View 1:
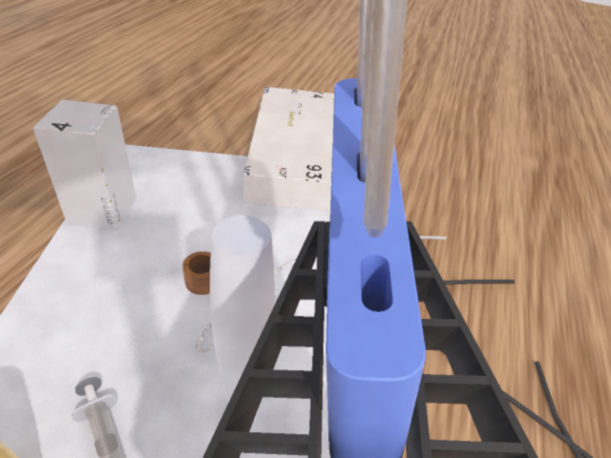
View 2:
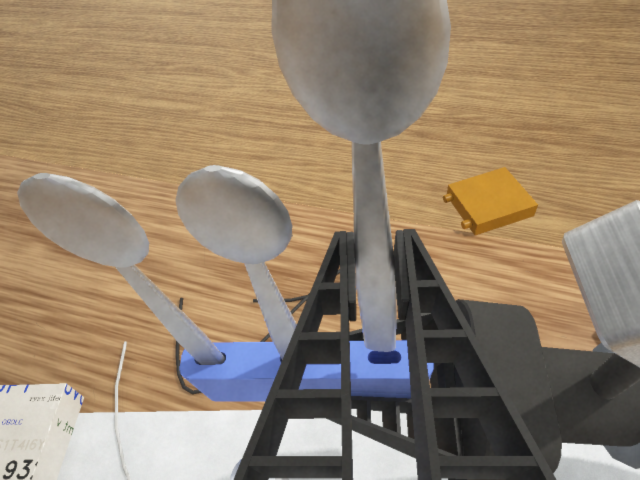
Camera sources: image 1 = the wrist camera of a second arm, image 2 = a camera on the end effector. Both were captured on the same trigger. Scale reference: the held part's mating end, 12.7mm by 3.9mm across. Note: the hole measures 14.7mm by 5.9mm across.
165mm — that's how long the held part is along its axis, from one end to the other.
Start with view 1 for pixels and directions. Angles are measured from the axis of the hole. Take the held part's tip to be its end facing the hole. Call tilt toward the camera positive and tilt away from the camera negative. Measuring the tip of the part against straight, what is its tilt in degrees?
+2°
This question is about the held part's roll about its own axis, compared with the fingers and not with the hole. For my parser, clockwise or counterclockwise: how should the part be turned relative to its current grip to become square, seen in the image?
counterclockwise
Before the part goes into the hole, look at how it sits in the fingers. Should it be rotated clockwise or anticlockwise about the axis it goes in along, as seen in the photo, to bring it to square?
It should be rotated anticlockwise.
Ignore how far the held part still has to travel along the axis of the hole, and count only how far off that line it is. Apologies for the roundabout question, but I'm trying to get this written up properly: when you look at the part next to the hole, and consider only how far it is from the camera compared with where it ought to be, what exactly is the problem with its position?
It's too far from the camera
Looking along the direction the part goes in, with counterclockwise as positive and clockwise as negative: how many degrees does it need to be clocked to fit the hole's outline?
6°
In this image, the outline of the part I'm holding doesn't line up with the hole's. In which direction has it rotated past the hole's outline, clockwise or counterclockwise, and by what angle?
Clockwise, 6°.
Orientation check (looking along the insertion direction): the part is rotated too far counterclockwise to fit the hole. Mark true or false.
False
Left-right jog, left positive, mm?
-0.9 mm
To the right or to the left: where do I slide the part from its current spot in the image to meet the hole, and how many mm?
To the right, 0.9 mm
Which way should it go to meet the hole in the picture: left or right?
Right
